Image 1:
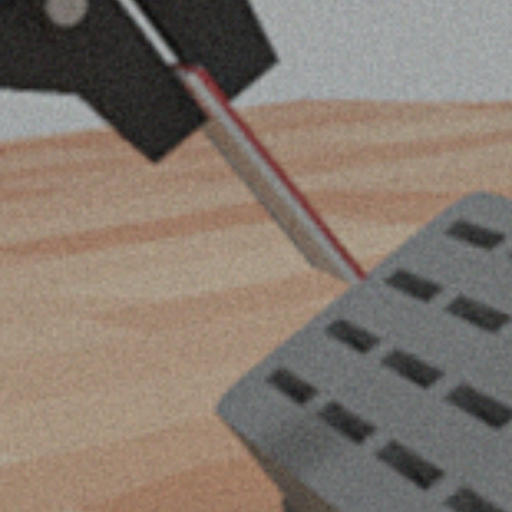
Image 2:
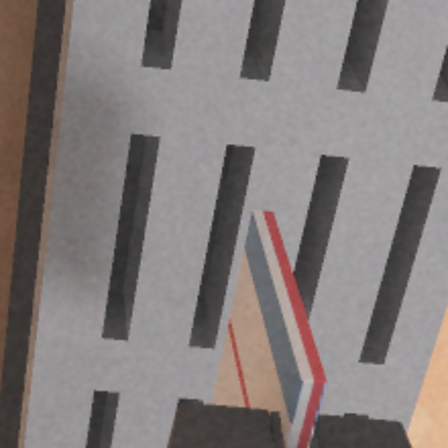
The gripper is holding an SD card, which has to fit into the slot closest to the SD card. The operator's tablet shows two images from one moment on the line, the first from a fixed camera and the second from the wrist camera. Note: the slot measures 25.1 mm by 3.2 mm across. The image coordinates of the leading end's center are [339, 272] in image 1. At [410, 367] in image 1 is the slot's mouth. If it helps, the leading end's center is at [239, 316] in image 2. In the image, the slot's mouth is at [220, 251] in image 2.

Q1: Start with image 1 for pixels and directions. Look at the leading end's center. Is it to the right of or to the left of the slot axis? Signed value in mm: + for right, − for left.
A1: +0.4
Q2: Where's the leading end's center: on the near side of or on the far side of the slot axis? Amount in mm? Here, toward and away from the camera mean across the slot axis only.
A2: 0.0 mm
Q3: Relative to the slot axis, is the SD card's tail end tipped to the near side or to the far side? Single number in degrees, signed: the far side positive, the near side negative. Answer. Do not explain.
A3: 0
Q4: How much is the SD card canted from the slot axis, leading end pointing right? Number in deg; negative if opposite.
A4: 0
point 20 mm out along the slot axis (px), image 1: [312, 243]
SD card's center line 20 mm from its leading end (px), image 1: [239, 146]
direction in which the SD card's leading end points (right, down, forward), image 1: [0.64, 0.74, 0.21]
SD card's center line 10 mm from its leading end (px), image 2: [251, 366]
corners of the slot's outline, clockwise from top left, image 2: [226, 144], [255, 147], [214, 349], [188, 346]
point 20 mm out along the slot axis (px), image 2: [241, 340]
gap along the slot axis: 15.0 mm
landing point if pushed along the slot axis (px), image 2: [223, 252]
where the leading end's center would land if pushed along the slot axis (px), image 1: [413, 365]
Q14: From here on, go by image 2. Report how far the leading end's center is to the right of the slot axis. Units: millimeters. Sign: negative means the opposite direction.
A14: +0.4
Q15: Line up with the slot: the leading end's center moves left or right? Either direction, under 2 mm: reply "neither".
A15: neither
